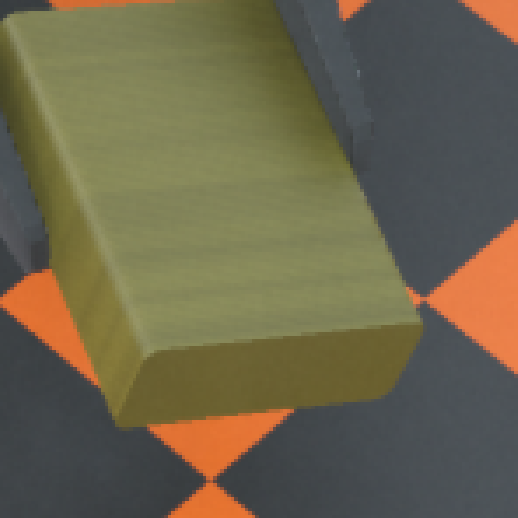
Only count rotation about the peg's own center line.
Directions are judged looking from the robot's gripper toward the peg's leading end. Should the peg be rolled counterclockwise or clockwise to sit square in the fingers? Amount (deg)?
18 degrees clockwise

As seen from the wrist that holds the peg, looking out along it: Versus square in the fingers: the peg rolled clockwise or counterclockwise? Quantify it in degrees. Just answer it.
18 degrees counterclockwise
